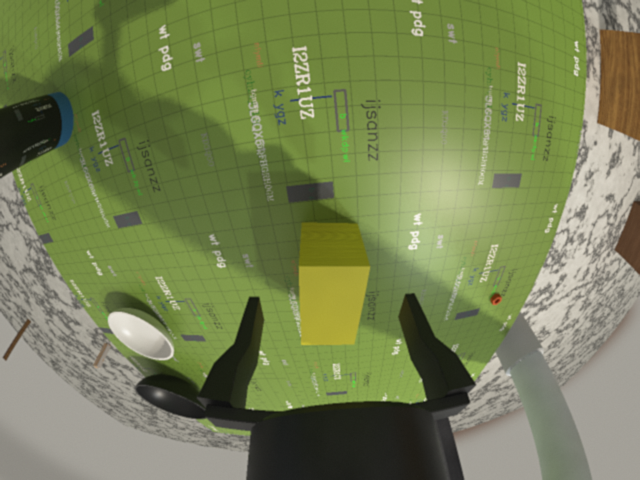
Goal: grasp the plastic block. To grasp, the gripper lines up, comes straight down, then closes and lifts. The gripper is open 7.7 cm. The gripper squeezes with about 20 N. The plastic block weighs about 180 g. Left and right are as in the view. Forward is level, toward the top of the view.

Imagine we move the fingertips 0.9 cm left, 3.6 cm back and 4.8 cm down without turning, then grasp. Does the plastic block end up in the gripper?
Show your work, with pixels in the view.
Open fingertips: (266, 293) and (365, 292)
Their height above the table: 3.4 cm
Way in: clear.
The fingers overlap it by 2.0 cm from their tips.
Width at the pads: 4.3 cm
Once gripped, the pads press on it head-on.
Weight: about 180 g
Center of mass: (329, 286), 0.1 cm horizontally from the middle of where it's gripped
The pads can hold that.
Answer: Yes.

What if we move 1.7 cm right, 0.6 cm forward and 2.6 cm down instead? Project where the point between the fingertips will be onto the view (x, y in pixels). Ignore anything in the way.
(359, 268)

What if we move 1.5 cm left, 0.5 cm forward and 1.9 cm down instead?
(305, 279)

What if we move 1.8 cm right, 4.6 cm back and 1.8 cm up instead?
(361, 375)

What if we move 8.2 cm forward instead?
(338, 155)

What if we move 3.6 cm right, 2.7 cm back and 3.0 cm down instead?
(379, 300)

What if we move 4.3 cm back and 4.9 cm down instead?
(328, 299)

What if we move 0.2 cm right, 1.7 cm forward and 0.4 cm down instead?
(336, 281)
